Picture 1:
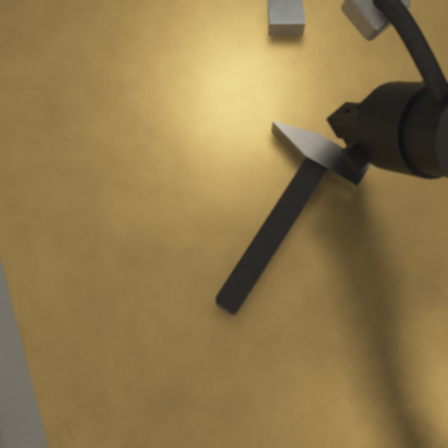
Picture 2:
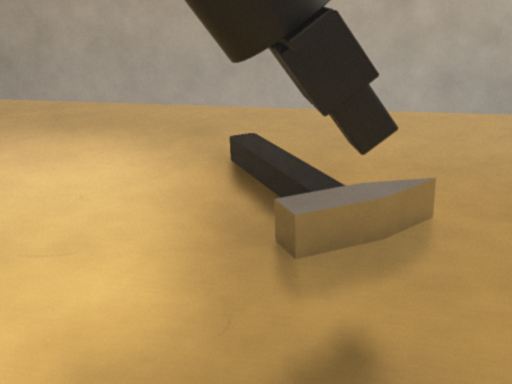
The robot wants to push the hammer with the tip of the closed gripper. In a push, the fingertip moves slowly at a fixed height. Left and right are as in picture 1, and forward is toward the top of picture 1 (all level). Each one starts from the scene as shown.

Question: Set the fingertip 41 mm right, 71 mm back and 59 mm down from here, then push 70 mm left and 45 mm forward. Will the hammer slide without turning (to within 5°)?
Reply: No

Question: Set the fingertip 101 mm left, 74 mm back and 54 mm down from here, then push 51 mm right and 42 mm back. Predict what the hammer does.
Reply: It slides, and turns counterclockwise by about 30° (seen from above).

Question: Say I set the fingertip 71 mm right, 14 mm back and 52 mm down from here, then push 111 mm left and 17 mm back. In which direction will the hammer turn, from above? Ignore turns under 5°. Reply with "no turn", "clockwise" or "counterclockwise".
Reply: clockwise
